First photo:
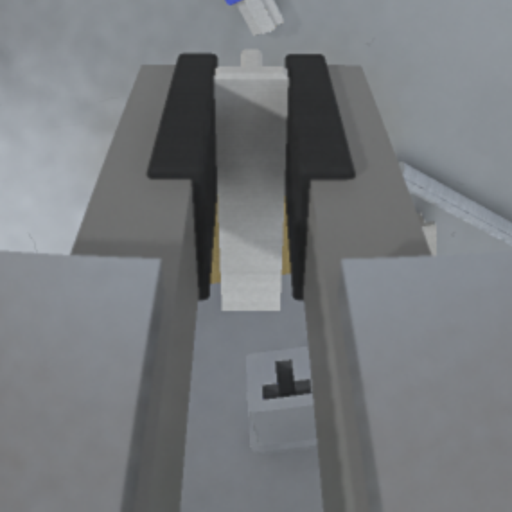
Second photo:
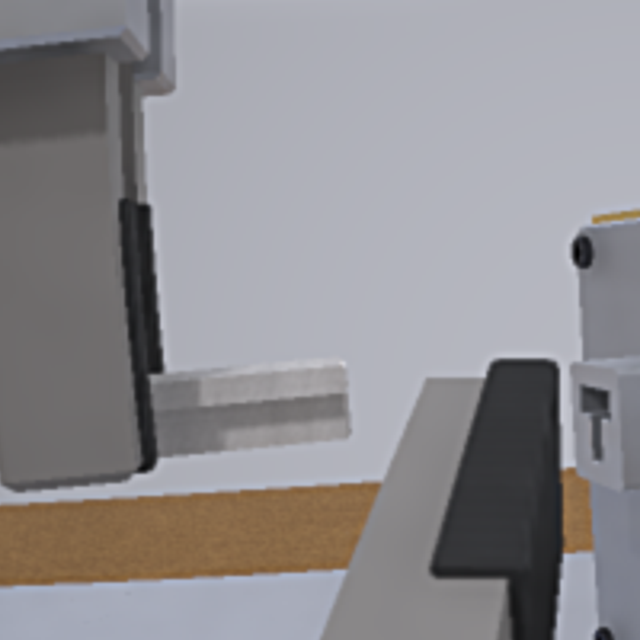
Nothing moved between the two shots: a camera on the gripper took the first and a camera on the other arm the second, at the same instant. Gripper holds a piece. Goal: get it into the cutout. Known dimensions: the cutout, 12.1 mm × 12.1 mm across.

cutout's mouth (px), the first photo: (285, 377)
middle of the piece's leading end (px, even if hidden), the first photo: (251, 293)
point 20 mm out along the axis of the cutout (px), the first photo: (276, 327)
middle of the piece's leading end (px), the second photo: (348, 398)
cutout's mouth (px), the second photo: (595, 425)
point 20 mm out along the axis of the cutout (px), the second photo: (477, 438)
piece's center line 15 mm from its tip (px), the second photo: (246, 408)
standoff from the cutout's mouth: 40.4 mm
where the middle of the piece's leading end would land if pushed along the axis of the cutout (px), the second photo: (601, 373)
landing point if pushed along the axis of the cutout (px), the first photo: (274, 406)

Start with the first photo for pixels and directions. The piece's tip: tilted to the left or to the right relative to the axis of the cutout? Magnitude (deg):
8 degrees left

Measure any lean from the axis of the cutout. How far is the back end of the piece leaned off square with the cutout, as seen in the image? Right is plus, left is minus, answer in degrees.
8°

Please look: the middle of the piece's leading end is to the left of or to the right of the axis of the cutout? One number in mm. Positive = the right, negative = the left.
-4.0

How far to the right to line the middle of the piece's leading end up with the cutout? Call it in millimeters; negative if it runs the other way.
4.0

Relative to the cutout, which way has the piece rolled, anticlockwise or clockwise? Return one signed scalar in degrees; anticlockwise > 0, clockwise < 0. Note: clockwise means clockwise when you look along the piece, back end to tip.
-2

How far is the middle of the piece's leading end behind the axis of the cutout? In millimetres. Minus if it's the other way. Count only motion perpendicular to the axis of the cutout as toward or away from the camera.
-8.3

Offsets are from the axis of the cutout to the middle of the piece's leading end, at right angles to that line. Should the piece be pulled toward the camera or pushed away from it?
pushed
